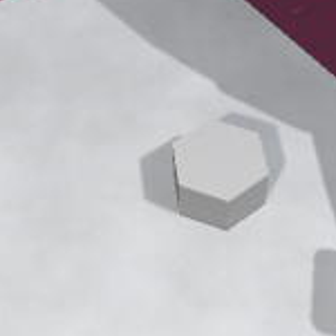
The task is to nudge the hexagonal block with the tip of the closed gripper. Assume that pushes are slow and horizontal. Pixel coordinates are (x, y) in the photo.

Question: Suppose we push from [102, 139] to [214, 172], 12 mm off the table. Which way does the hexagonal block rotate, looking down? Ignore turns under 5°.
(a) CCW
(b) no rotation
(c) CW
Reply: b
